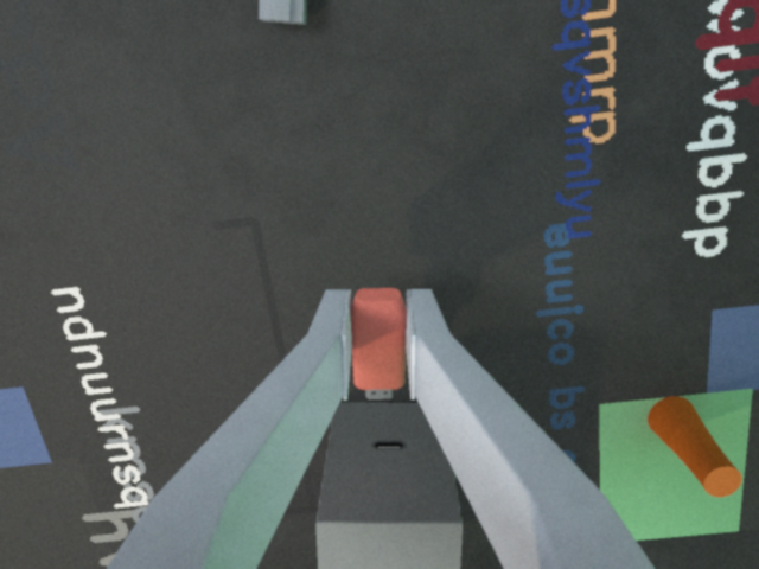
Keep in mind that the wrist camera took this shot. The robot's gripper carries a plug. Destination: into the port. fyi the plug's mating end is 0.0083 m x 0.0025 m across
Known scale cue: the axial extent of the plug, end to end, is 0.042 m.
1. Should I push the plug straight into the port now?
No. Tilt the plug's tail end 20 deg farther from the camera, pivoting on its tip. Move the plug 2.8 mm right and 1.9 mm closer to the camera. Then slide it straight in.
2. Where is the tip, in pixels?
(379, 396)
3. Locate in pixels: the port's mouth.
(388, 445)
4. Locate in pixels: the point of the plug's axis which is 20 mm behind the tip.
(379, 351)
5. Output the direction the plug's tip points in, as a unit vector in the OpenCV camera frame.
[0.01, 0.76, 0.65]
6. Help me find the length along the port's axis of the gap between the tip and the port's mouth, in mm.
16.3
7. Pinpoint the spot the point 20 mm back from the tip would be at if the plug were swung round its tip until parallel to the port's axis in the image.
(379, 337)
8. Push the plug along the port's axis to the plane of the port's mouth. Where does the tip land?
(379, 441)
